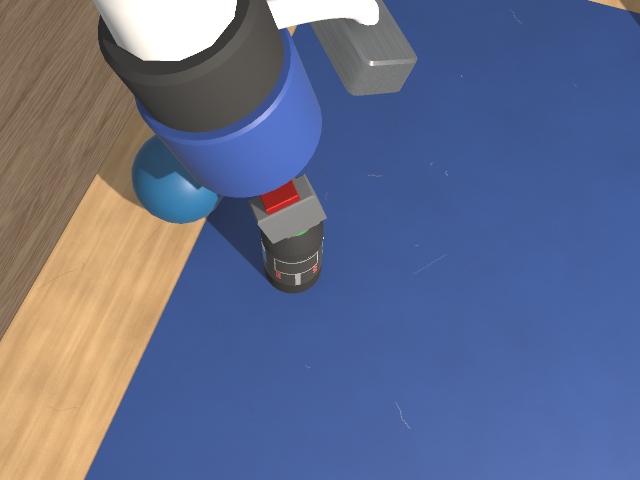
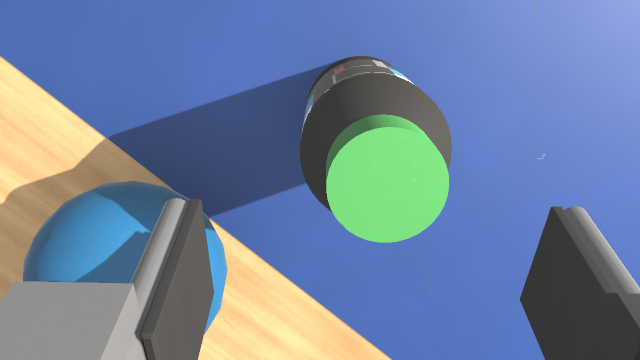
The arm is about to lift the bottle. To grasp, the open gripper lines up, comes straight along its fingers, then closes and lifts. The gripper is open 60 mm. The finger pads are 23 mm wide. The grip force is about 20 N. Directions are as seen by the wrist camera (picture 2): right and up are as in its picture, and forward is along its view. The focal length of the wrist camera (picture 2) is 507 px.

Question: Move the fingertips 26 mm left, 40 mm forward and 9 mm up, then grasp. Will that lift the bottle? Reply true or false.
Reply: false

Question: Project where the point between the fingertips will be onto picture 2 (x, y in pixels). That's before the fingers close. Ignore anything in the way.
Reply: [256, 196]

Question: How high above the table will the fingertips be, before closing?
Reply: 74 mm
